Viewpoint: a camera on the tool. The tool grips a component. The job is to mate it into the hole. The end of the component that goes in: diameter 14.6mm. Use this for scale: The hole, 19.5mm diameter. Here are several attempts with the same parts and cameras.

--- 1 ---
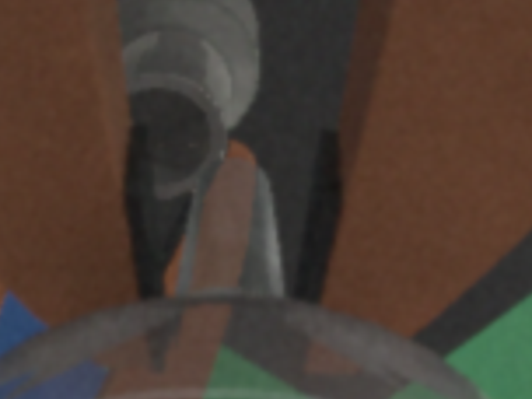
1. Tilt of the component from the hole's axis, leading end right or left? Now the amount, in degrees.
0 degrees
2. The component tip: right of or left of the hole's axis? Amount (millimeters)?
14 mm right
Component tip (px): (232, 190)
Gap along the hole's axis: 22 mm

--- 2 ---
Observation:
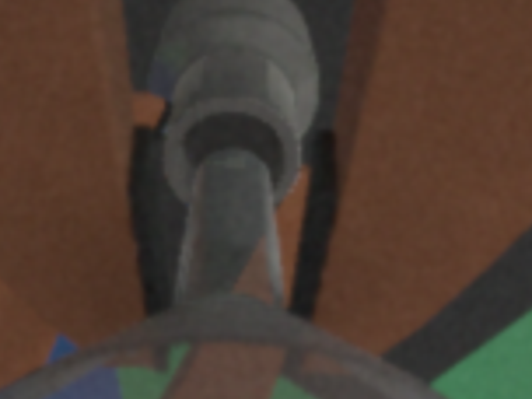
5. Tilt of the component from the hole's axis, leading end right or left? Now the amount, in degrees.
0 degrees
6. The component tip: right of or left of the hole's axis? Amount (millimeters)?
0 mm
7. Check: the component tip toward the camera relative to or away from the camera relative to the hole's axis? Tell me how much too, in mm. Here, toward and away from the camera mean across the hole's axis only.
5 mm toward
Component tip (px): (232, 181)
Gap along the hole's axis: 20 mm

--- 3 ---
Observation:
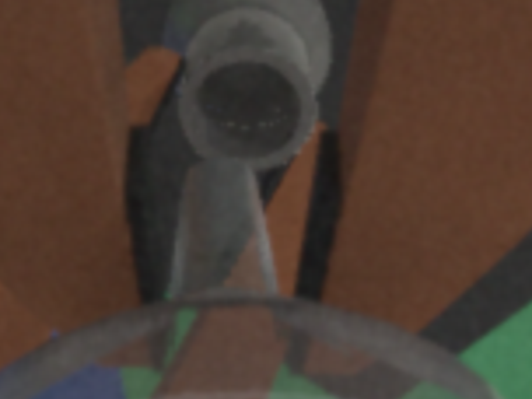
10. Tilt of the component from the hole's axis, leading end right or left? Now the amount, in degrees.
2 degrees left
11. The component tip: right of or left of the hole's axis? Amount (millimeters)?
4 mm left
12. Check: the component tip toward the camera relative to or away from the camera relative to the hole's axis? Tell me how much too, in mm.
4 mm away
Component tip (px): (220, 189)
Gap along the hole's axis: 25 mm
